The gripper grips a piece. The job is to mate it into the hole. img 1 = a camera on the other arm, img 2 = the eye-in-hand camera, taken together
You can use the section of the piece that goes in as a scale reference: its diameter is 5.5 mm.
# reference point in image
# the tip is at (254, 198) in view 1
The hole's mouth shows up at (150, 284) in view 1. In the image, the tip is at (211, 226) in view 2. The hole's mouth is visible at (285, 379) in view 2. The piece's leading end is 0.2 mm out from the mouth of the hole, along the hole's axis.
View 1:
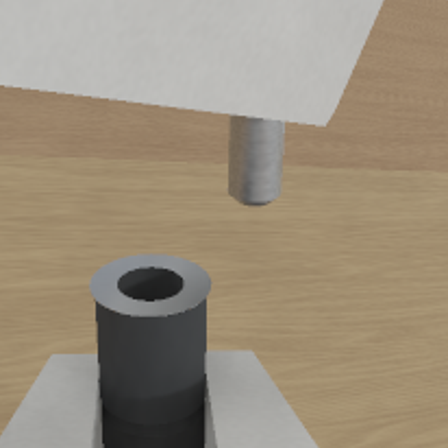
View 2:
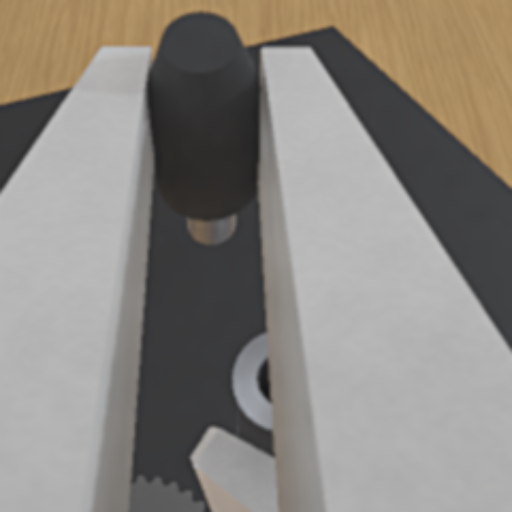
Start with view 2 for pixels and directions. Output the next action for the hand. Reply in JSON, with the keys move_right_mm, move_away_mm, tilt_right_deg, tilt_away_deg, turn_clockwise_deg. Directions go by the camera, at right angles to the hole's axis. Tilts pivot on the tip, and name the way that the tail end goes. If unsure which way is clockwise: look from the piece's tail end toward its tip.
{"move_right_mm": 8.3, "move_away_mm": -17.9, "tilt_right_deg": 1, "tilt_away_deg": -1, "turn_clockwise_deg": 0}

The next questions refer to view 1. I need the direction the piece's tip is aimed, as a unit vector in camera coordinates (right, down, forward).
[0.00, 0.85, 0.53]

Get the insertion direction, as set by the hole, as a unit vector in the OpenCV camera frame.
[0.00, 0.84, 0.55]

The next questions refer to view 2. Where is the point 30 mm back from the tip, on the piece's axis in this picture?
(201, 68)

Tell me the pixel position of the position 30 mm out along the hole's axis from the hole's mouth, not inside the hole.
(297, 245)

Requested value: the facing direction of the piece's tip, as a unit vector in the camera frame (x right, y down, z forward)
[0.00, 0.63, 0.78]

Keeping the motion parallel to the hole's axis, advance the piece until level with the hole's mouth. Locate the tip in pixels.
(211, 227)

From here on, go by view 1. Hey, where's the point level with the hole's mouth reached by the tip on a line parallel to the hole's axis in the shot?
(254, 200)
